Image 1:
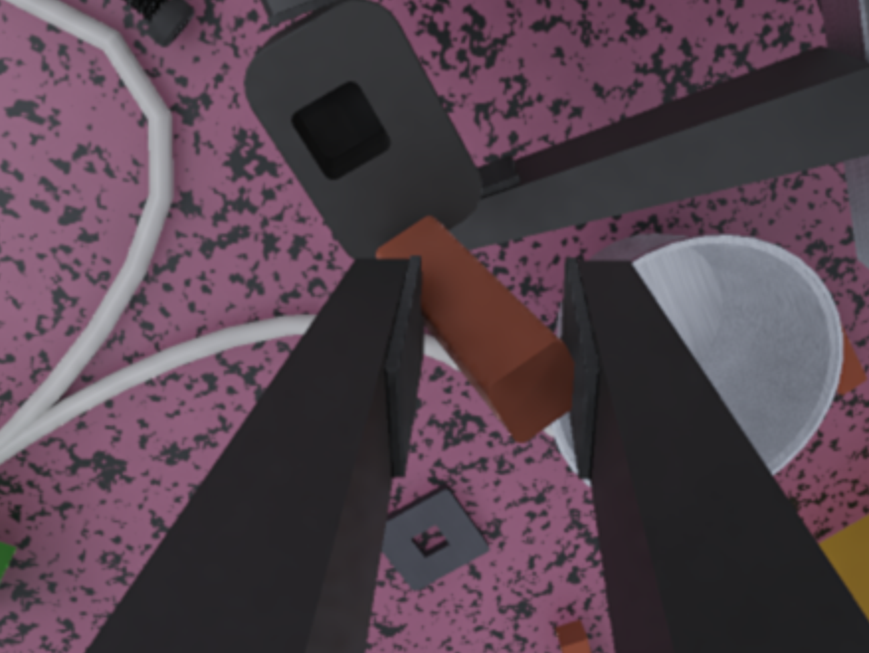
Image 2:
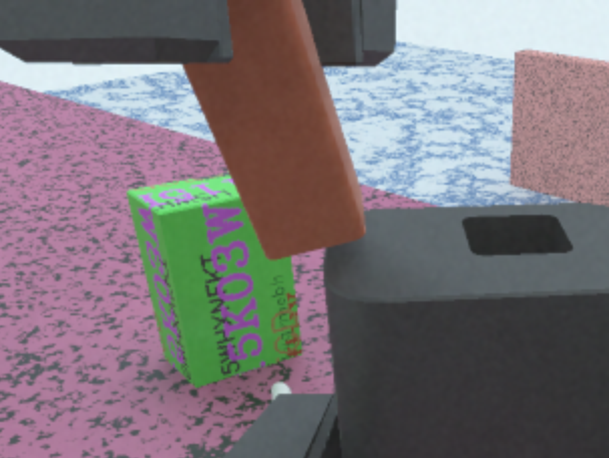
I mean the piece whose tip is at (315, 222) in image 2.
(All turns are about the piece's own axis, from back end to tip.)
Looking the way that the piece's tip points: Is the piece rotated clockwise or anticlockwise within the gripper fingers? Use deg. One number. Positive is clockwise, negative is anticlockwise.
-26

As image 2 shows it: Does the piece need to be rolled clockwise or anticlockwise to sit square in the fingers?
clockwise
